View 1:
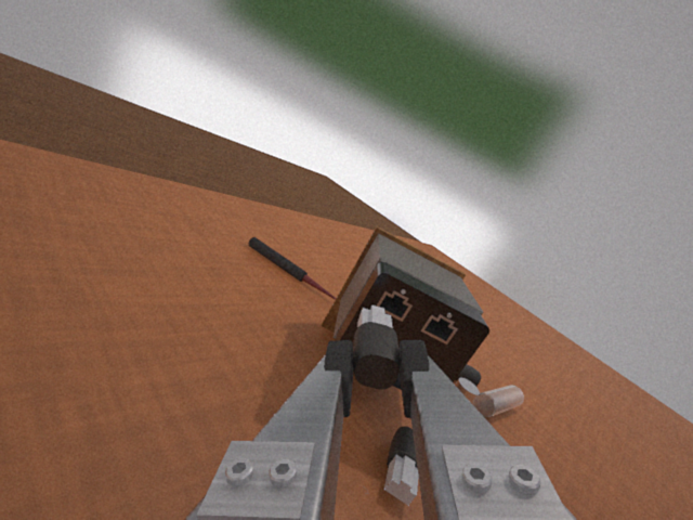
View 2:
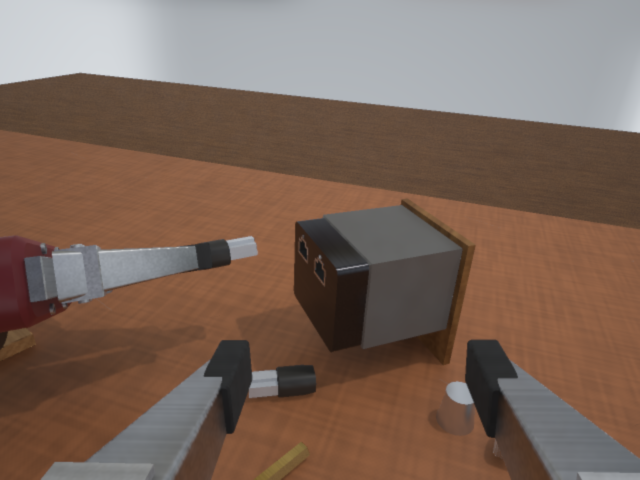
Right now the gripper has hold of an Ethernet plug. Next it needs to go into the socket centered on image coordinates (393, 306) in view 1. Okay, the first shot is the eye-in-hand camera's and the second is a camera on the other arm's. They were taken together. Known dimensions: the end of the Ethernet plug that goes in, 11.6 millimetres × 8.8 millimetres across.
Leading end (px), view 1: [374, 318]
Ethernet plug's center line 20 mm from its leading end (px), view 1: [375, 346]
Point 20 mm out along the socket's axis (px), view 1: [396, 326]
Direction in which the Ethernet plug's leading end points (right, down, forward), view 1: [0.05, -0.34, 0.94]
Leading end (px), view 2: [254, 246]
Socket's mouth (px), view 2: [303, 250]
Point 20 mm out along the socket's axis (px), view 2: [268, 255]
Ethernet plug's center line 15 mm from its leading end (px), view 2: [227, 251]
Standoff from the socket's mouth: 24.8 mm
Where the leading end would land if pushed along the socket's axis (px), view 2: [296, 240]
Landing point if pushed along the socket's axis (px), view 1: [374, 294]
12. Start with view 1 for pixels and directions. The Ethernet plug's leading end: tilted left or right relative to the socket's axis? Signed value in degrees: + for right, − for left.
-1
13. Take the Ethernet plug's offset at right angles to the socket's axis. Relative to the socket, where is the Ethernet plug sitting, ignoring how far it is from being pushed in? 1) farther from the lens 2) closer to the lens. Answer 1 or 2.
2
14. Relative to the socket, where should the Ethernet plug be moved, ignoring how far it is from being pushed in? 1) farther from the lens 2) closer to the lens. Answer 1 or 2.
1
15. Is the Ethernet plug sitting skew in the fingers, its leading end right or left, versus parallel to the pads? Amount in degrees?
Left, 1 degree
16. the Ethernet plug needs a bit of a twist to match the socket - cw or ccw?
cw
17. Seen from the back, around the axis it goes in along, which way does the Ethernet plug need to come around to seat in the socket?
Clockwise
